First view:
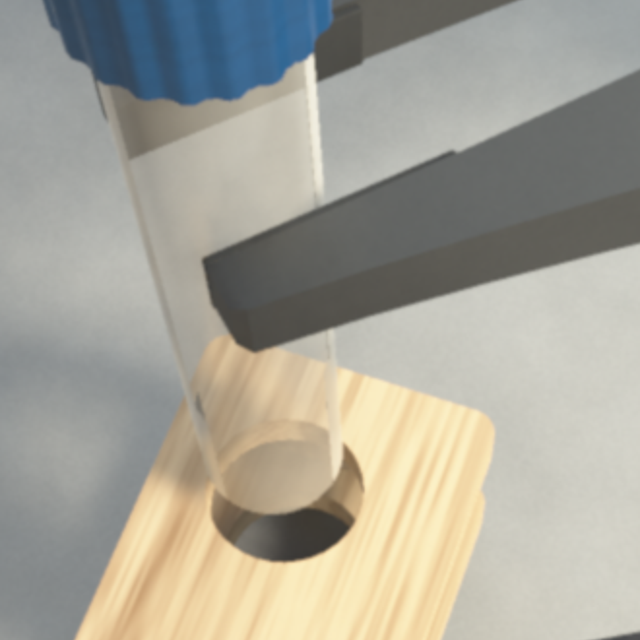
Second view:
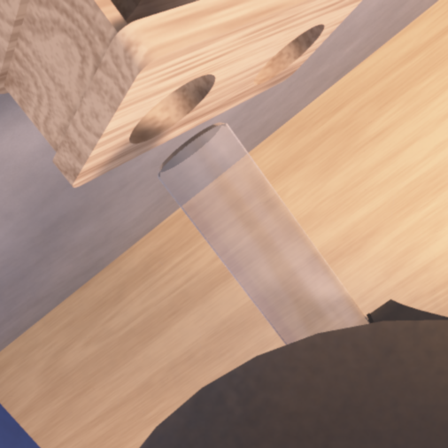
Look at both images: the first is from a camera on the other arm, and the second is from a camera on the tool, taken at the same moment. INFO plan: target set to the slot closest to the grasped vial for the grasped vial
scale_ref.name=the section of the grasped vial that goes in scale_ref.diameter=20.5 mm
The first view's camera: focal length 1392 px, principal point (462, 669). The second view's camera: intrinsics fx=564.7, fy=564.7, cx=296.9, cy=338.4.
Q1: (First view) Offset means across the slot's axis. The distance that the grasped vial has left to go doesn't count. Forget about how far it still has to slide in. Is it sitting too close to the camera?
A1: No

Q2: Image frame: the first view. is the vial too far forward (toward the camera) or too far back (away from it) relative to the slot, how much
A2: too far back, 1.8 mm

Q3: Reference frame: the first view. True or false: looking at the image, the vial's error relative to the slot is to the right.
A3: False
